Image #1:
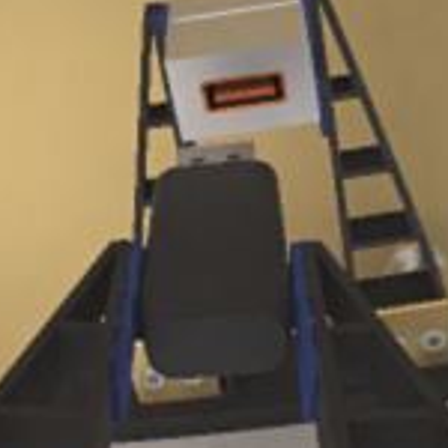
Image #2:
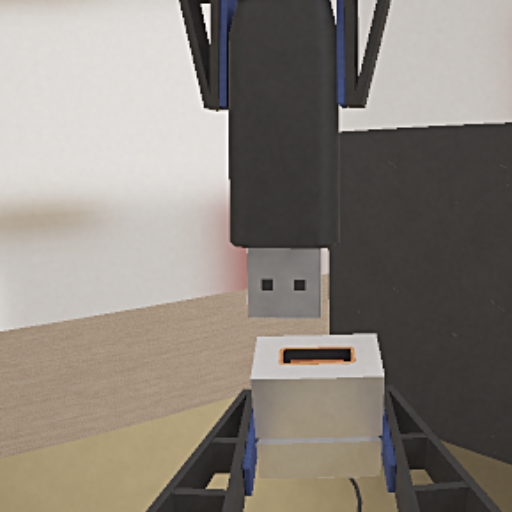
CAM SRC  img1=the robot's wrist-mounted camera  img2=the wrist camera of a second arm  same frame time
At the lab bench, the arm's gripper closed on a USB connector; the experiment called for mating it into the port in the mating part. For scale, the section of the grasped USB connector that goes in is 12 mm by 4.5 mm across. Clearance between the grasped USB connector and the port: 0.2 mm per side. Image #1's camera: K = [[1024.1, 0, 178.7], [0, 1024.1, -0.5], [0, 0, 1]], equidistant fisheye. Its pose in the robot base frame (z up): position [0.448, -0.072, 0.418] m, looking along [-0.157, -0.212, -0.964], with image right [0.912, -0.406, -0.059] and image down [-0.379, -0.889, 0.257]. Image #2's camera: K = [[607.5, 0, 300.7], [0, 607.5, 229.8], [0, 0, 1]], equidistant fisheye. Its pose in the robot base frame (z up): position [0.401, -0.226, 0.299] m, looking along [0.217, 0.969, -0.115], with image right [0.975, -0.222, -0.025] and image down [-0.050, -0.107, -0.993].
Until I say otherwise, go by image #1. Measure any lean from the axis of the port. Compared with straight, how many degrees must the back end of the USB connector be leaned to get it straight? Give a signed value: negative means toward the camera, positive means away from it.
+12°
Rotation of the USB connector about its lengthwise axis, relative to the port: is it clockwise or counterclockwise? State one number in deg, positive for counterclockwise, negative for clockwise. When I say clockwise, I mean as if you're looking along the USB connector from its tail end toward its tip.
-4
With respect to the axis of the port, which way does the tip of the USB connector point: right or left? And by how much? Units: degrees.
0 degrees
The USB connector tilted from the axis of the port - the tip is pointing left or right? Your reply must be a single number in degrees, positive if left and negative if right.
0
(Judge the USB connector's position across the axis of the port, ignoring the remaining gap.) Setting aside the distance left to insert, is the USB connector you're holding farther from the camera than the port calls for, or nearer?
Farther
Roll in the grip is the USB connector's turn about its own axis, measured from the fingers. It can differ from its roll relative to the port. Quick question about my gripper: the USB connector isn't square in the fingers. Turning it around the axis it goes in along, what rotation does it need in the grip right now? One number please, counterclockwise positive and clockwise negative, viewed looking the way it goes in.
-6°
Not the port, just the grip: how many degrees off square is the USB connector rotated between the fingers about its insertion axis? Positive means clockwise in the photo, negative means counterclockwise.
-6°
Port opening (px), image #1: (243, 92)
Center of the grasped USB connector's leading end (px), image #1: (217, 157)
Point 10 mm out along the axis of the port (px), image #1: (245, 127)
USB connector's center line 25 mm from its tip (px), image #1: (216, 232)
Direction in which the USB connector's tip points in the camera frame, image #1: [0.04, -0.25, 0.97]
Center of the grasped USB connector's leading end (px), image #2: (285, 315)
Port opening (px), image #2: (317, 355)
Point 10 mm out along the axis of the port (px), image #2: (315, 306)
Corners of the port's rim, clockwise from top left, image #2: (283, 349), (350, 347), (352, 361), (282, 363)
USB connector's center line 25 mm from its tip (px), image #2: (284, 165)
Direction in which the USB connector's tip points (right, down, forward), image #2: [0.00, 0.99, 0.11]
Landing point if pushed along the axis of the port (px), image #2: (287, 369)
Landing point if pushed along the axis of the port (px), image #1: (216, 119)
